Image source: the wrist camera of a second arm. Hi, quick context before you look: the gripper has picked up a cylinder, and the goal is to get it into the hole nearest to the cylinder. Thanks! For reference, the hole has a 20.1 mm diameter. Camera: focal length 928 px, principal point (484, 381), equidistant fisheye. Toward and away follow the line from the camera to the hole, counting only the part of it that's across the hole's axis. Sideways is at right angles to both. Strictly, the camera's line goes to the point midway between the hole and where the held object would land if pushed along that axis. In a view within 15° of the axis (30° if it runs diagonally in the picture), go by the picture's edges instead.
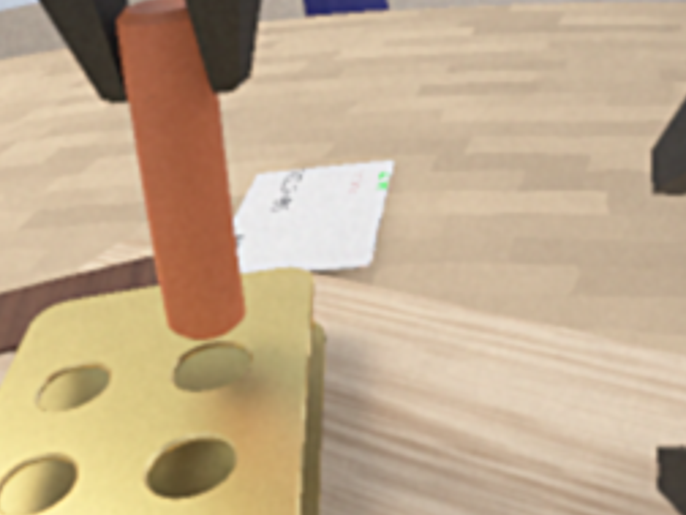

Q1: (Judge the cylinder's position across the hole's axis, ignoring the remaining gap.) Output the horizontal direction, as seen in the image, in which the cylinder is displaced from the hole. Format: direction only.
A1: right

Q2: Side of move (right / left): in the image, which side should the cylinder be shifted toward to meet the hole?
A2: Left

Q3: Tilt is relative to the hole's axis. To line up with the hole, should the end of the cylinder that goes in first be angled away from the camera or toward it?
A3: toward

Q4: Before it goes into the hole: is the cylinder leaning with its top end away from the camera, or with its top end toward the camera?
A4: toward

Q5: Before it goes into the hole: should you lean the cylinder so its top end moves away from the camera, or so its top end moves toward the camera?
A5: away

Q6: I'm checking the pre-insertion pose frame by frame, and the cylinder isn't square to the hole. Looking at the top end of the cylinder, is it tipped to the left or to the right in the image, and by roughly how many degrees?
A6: To the right, about 5°

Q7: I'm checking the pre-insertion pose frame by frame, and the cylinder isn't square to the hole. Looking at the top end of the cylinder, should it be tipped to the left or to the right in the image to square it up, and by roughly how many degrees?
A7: To the left, about 5°

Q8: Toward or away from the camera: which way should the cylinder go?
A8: Toward the camera
